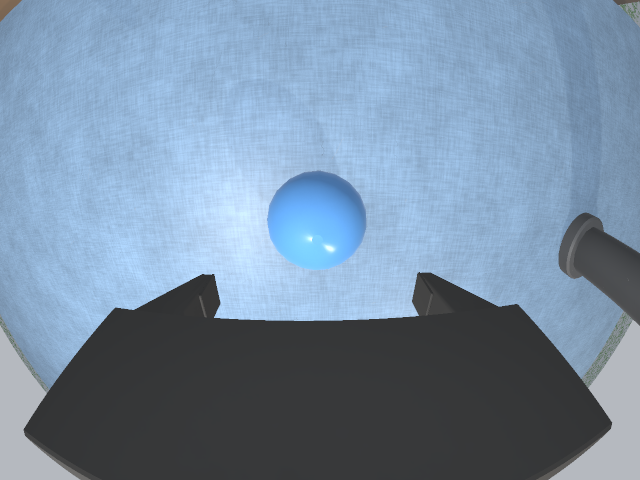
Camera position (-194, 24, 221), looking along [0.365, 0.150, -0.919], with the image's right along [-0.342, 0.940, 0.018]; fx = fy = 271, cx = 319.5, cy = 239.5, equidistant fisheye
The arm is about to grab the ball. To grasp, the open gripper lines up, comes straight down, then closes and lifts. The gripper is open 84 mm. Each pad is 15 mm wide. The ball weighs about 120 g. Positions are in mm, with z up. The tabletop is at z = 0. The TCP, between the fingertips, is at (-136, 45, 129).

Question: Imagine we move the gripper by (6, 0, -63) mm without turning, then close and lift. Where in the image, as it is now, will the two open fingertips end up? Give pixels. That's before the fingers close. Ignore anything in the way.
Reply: (246, 241) and (378, 240)

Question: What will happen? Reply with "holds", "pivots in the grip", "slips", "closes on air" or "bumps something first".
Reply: slips

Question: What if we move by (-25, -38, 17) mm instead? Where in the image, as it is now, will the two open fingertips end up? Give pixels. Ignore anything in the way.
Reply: (121, 223) and (366, 217)

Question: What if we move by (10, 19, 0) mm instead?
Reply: (254, 319) and (436, 314)

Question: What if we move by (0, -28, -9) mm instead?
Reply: (169, 258) and (353, 259)

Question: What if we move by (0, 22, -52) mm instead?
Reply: (280, 252) and (417, 250)
